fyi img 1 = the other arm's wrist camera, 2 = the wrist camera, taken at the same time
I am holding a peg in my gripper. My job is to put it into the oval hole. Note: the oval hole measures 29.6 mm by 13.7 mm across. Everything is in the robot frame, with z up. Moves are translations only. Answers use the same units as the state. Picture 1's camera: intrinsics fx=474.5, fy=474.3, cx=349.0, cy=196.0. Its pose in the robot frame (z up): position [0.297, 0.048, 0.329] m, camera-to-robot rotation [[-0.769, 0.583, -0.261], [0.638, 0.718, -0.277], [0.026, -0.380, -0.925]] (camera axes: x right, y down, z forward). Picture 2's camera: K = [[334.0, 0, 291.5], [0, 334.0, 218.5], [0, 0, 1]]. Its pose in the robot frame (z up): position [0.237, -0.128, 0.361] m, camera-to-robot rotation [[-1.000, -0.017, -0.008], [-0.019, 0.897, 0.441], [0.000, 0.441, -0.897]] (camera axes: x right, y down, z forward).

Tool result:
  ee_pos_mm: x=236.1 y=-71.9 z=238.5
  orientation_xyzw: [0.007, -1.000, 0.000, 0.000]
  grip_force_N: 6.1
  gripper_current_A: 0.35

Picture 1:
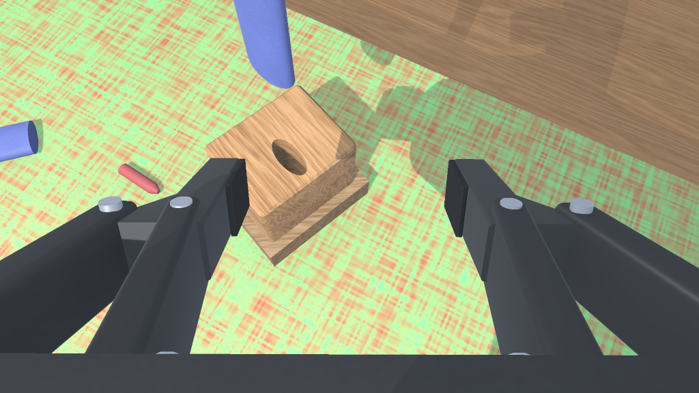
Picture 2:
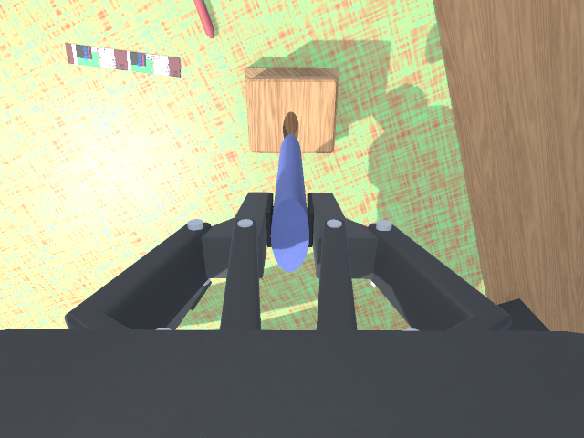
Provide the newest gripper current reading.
0.35 A

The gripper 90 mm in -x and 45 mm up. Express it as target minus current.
x=-90.0 y=0.0 z=45.0

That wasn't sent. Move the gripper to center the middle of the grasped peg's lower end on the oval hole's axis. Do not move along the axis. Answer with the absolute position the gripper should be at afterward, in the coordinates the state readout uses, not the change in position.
x=236.0 y=-71.9 z=238.5
